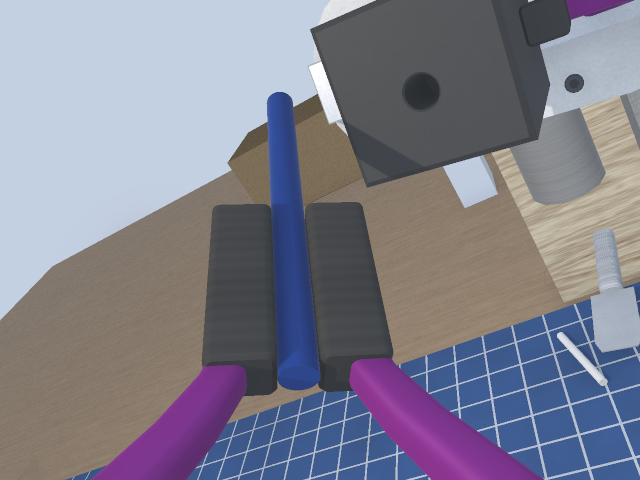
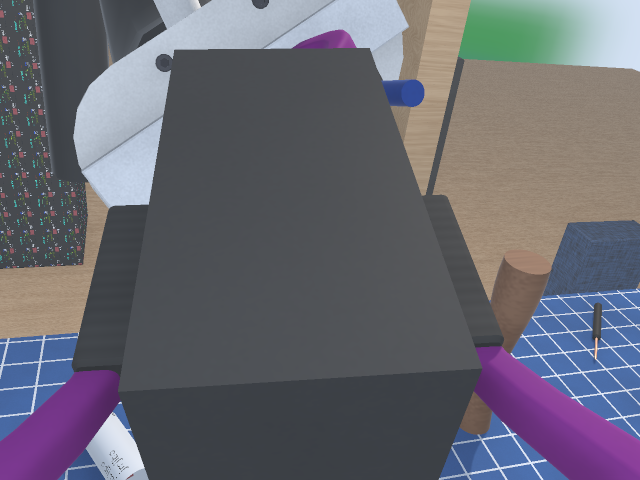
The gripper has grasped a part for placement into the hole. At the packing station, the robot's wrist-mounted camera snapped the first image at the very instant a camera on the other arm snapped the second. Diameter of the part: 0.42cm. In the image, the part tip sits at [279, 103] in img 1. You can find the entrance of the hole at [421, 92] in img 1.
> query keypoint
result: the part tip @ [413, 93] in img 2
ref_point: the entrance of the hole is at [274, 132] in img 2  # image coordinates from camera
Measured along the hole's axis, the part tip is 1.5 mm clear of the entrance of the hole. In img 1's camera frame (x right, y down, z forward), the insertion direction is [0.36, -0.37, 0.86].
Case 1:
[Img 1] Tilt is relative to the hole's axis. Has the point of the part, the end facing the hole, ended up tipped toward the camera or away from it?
Away from it
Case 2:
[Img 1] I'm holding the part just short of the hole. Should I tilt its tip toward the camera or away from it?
Toward the camera.
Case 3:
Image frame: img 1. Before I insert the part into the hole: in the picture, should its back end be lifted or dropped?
Lifted
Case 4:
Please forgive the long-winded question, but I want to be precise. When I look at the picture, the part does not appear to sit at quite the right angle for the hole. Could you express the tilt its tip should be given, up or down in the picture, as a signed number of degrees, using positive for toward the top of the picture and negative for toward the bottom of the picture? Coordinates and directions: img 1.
-30°
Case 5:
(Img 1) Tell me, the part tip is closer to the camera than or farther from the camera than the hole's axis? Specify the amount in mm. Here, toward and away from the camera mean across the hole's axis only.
21 mm farther
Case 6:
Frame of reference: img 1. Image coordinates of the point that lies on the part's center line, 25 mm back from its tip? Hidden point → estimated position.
[286, 204]
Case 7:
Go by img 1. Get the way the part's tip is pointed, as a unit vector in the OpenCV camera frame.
[-0.09, -0.68, 0.72]
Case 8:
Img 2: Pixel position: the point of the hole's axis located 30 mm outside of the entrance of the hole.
[267, 46]
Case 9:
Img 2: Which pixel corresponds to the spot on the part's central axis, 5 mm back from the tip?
[397, 93]
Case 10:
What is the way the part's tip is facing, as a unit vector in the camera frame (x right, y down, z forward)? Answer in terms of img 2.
[0.36, 0.22, -0.90]
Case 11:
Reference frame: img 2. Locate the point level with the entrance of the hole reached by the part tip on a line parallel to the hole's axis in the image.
[415, 98]
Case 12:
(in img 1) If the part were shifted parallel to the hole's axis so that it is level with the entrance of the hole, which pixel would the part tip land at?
[283, 101]
